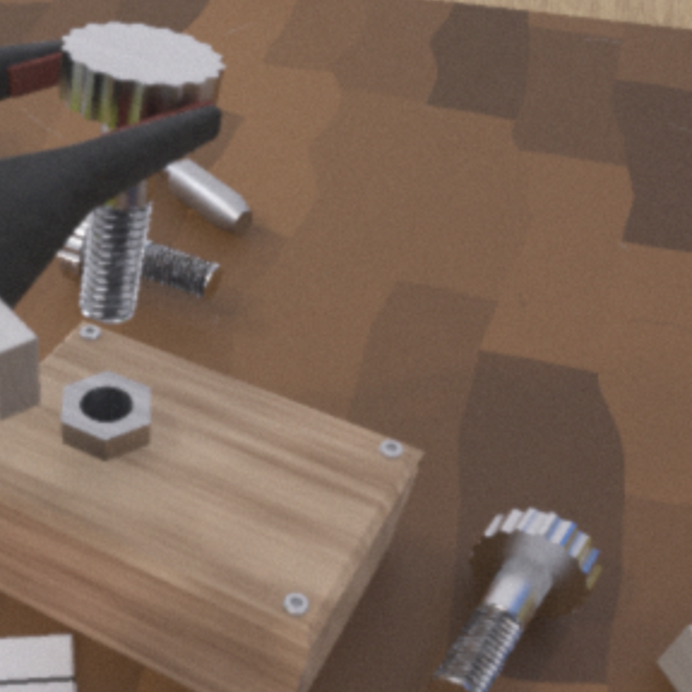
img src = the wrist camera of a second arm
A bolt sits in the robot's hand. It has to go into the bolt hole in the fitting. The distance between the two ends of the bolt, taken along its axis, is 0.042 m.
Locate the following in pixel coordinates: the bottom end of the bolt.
[106, 310]
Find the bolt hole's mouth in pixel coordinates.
[106, 404]
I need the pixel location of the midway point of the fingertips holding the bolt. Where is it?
[159, 83]
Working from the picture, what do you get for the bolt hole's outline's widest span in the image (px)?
54 px
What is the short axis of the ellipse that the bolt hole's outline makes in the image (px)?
37 px
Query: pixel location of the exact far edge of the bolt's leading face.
[106, 295]
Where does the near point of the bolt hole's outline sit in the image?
[106, 423]
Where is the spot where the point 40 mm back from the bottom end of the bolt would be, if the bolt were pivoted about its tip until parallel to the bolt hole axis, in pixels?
[107, 78]
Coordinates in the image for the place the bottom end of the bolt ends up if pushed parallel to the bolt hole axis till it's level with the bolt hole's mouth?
[106, 404]
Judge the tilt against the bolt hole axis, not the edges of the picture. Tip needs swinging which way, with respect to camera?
Away from the camera.
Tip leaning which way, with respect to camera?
Toward the camera.
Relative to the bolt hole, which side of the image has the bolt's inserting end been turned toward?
Left
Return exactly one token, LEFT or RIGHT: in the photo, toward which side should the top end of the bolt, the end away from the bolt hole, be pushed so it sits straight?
LEFT
